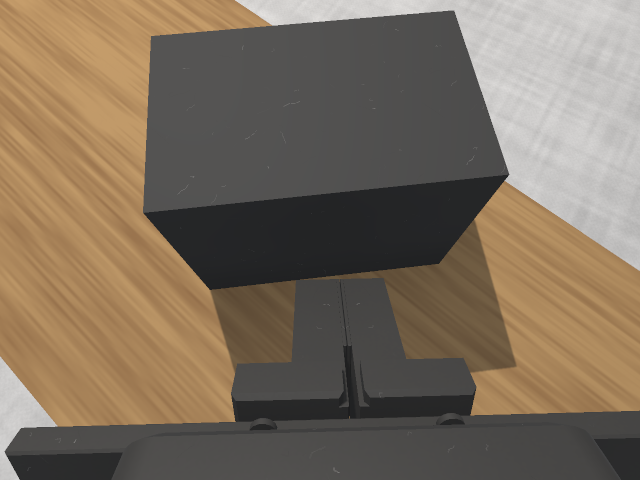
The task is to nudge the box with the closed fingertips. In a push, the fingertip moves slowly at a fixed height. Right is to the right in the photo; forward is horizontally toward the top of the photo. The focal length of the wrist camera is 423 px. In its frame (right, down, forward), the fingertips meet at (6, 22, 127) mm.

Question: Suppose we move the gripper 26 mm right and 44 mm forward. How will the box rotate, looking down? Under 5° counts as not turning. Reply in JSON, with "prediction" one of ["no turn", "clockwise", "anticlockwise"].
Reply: {"prediction": "anticlockwise"}

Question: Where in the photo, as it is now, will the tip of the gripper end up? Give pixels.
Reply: (414, 184)

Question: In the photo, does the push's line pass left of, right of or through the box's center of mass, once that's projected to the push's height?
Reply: Right of it

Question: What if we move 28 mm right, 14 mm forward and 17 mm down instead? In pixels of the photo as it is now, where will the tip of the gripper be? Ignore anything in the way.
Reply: (417, 282)
